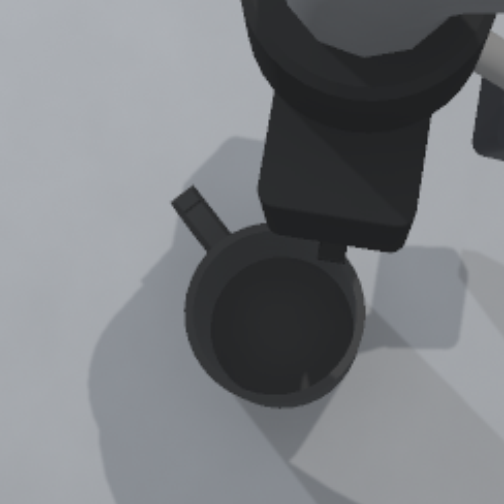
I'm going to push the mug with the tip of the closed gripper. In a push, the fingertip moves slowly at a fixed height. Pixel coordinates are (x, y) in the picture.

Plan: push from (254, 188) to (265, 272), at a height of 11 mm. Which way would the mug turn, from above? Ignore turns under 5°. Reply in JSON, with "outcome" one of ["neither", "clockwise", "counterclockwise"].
{"outcome": "neither"}
